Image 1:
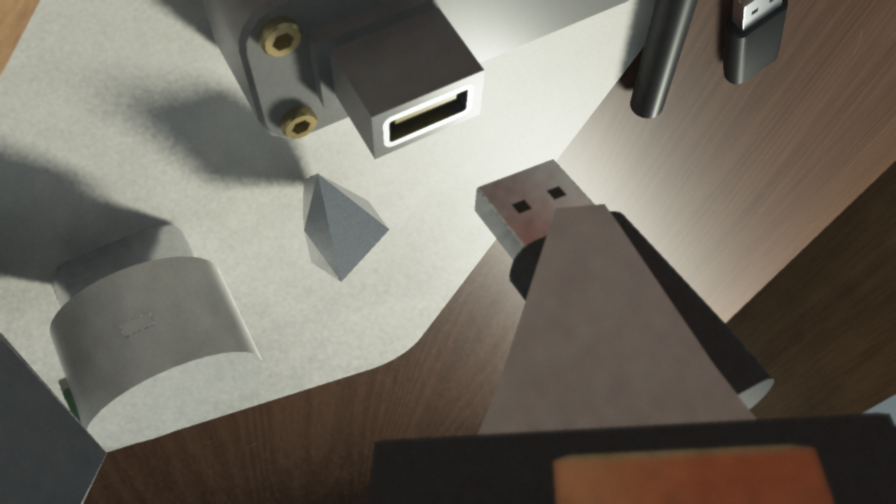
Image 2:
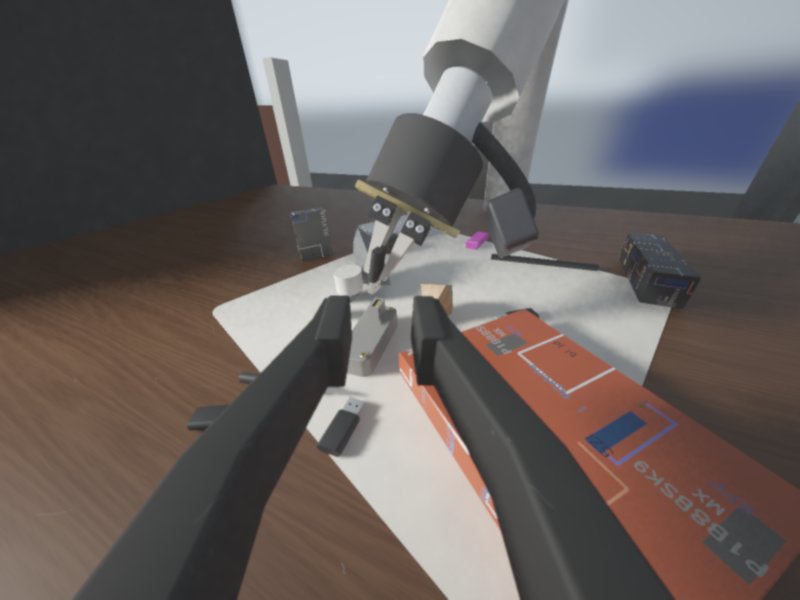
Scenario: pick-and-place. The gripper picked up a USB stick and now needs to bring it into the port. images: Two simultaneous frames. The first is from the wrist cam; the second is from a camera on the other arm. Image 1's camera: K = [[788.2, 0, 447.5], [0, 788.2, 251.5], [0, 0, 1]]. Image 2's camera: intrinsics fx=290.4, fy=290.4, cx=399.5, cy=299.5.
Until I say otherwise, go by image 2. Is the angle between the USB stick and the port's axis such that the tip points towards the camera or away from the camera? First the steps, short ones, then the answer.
If it were straight, the USB stick would be seen about 60° from end-on
It's seen about 55° from end-on
Its back end leans 60 - 55 = 5° towards the camera, so its tip points away from the camera
Final answer: away
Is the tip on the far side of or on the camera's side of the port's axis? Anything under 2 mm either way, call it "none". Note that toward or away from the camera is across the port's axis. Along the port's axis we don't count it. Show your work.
Image 2: tip at (374, 290), port at (376, 303)
Image 1: tip at (513, 183), port at (428, 115)
Let g be the gap along the axis, d the offset away from image 2's camera, and s the offset to the right in image 2
s ≈ -0.9 mm
In image 2 it looks 10.8 mm out along the axis: 0.84 g + 0.54 d = 10.8
In image 1 it looks 4.3 mm across the axis (right is positive): -1.0 d - 0.08 s = 4.3
Solving: g = 15.6 mm, d = -4.2 mm
Final answer: camera's side
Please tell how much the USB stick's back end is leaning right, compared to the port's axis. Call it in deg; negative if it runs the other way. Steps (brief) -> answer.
Tip at (374, 290)
30 mm back along its center line: (377, 259)
If it were straight, that would be at (371, 258)
The difference has a component of 6.7 px right
At about 1.26 px/mm, that's 6.7 / 1.26 = 5.3 mm
Its back end leans asin(5.3 / 30) = 10° that way, so its tip points left
Final answer: 10
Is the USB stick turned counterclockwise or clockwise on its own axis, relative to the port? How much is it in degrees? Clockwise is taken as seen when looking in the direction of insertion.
6 deg clockwise
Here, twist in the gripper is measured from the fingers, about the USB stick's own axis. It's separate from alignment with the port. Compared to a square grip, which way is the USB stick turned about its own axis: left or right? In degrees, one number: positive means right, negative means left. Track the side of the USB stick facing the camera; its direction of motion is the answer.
-6
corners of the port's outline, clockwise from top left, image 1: (388, 121), (468, 87), (466, 110), (389, 143)
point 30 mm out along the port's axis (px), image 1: (543, 288)
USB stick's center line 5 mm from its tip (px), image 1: (534, 208)
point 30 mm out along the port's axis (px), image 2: (373, 273)
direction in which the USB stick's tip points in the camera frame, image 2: [-0.15, 0.80, 0.58]
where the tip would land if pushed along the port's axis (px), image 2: (375, 305)
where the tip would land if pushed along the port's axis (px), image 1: (455, 100)
